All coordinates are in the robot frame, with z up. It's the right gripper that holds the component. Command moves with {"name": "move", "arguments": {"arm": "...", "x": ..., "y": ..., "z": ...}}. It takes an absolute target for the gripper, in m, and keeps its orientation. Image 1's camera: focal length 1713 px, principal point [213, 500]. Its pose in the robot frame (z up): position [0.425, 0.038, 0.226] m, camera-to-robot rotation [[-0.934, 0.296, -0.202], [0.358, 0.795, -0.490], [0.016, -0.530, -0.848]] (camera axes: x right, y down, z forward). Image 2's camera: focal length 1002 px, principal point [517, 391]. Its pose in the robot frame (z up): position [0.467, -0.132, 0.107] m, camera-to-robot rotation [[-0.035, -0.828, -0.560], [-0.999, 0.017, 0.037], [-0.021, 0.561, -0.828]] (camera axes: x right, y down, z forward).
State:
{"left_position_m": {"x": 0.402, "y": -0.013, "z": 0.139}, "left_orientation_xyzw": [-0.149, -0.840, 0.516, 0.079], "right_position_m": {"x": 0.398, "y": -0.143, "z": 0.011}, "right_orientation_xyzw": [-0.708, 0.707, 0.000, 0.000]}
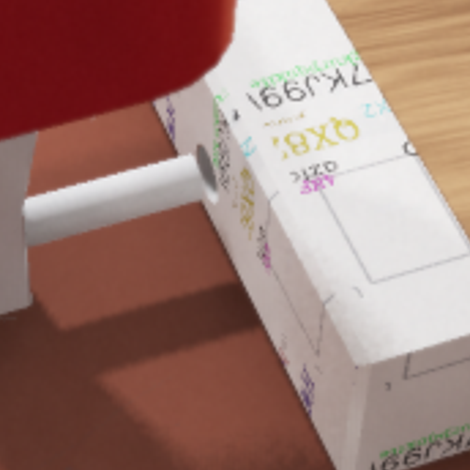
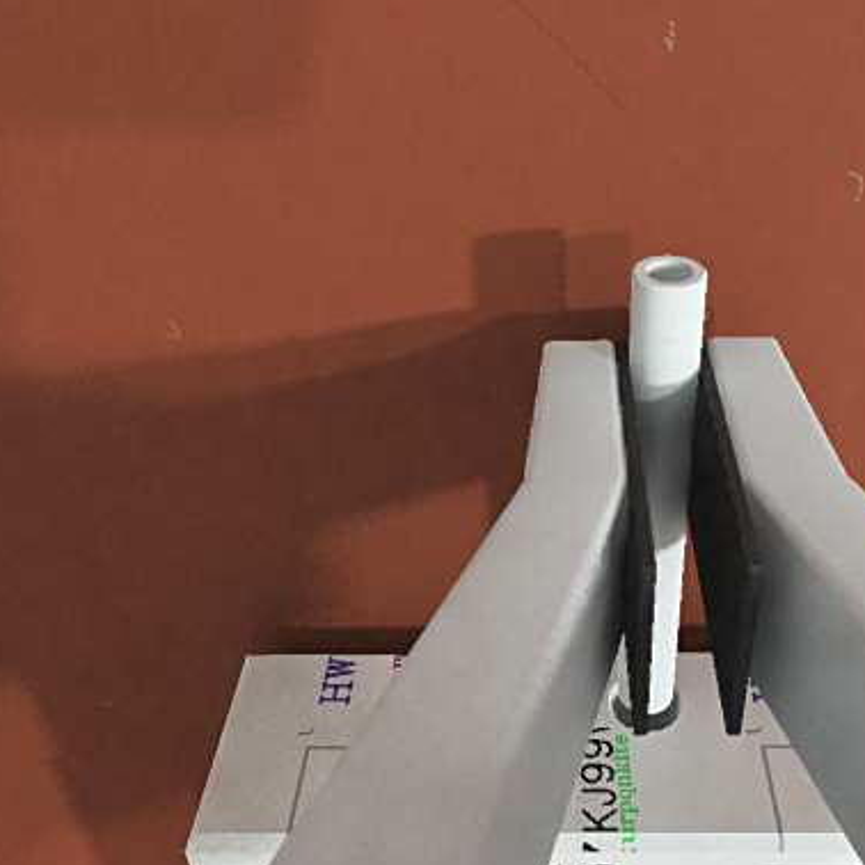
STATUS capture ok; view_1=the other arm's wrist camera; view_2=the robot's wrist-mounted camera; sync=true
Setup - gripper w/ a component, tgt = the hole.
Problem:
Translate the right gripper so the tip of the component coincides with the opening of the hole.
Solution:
{"name": "move", "arguments": {"arm": "right", "x": 0.396, "y": -0.143, "z": 0.011}}
